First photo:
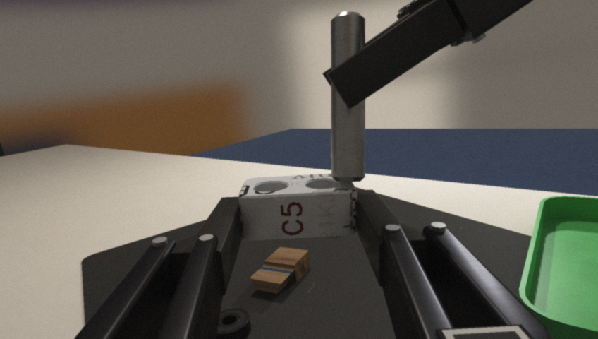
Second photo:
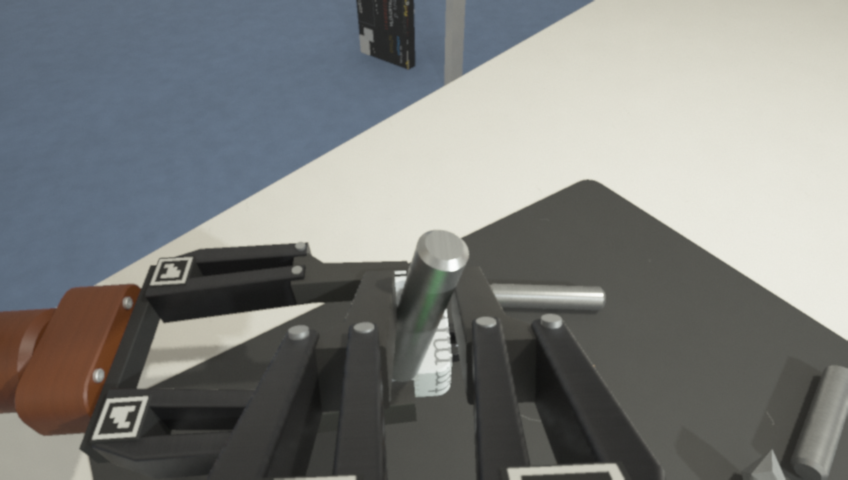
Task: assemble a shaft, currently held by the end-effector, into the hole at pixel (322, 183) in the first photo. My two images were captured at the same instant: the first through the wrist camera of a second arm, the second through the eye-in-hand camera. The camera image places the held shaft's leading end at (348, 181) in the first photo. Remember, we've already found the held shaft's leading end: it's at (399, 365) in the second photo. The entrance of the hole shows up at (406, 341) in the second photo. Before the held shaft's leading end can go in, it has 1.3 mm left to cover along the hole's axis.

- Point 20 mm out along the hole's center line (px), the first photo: (320, 139)
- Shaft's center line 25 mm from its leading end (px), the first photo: (348, 124)
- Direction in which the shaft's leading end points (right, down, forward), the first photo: [0.01, 1.00, 0.03]
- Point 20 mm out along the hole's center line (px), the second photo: (405, 311)
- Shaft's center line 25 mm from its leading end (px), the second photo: (412, 331)
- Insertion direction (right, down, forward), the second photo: [0.01, 0.68, 0.73]
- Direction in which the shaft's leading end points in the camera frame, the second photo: [-0.21, 0.64, 0.74]
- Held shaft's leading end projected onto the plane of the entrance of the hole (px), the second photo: (399, 367)
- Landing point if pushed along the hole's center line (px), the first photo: (348, 183)

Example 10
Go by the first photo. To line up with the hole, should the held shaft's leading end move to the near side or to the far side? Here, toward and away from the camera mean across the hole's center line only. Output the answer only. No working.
Far side

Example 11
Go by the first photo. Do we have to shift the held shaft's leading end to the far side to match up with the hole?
Yes

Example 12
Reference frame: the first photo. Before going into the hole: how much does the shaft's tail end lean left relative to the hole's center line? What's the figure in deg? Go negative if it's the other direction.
-1

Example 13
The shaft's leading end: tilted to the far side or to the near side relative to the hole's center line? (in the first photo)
Near side

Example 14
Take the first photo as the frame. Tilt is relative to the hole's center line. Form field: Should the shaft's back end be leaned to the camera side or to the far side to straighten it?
The back end should be leaned 12° to the camera side.
